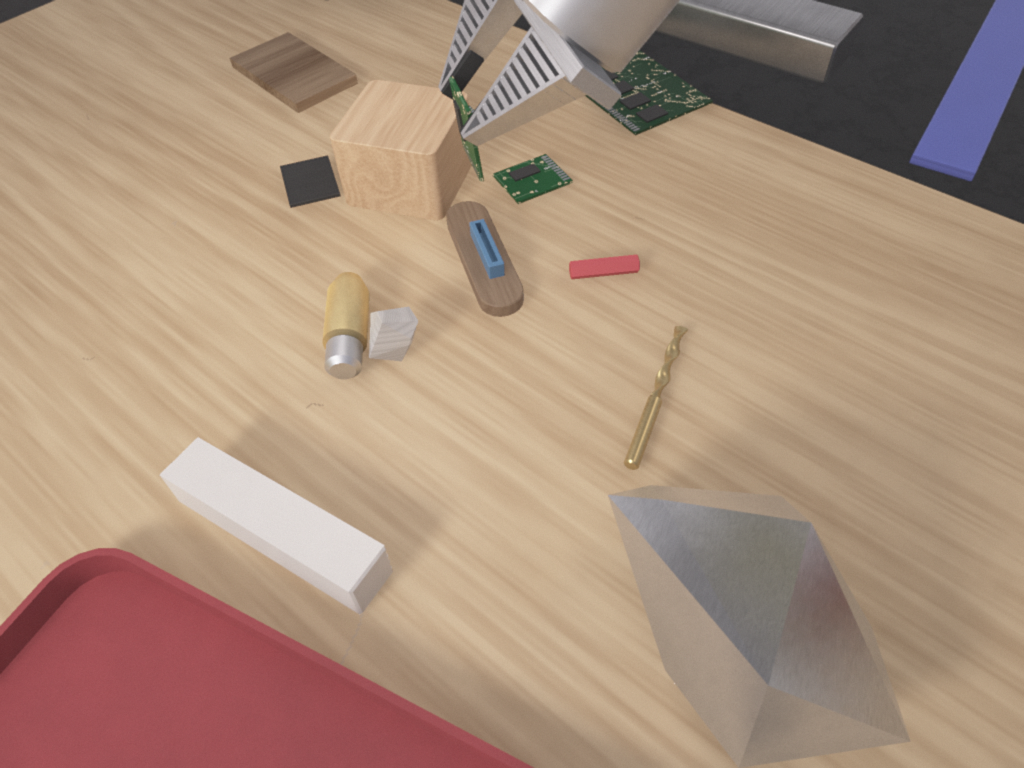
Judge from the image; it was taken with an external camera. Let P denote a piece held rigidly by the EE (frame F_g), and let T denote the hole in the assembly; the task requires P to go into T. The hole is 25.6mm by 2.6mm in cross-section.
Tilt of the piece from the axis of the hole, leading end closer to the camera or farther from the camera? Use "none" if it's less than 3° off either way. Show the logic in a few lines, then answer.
Leading end at [473, 164]
30 mm back along its center line: [459, 93]
If it were straight, that would be at [467, 92]
The difference has a component of 0.4 px farther from the camera
At about 1.55 px/mm, that's 0.4 / 1.55 = 0.3 mm
Its top leans asin(0.3 / 30) = 1° that way, so its leading end points closer to the camera
Answer: none
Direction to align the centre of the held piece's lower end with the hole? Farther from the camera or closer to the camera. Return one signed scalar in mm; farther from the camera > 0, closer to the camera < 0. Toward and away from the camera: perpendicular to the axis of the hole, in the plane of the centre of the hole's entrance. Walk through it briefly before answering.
Leading end at [473, 164], hole at [486, 241]
Gap along the axis ≈ 35.0 mm
Pushed straight in, it lands at [479, 234]
Its miss has a component of 8.2 px farther from the camera
Scale that way ≈ 1.59 px/mm
Offset = 8.2 / 1.59 = 5.2 mm
Answer: -5.2
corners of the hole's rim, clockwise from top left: [474, 223], [480, 222], [498, 260], [492, 262]
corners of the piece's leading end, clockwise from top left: [463, 147], [467, 146], [484, 181], [480, 182]
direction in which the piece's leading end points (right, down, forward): [0.12, 0.61, 0.78]
